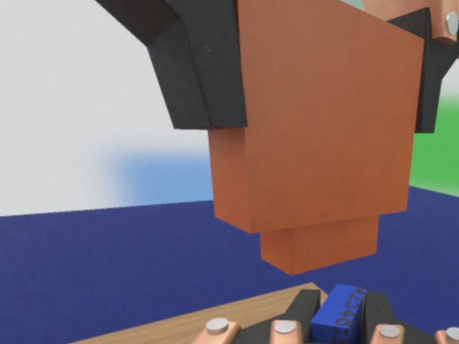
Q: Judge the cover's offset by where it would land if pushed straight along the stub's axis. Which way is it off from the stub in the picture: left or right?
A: Left
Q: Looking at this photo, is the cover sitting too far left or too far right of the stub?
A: It's sitting too far left.
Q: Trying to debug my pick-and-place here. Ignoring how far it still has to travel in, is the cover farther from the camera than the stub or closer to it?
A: Farther
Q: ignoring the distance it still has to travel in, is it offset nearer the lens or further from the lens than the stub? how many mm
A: further from the lens, 1.2 mm
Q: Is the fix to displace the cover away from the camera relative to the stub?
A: No
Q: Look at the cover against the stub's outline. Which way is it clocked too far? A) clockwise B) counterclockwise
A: A
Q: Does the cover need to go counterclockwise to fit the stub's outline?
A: Yes
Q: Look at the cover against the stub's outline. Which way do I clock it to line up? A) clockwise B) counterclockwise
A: B
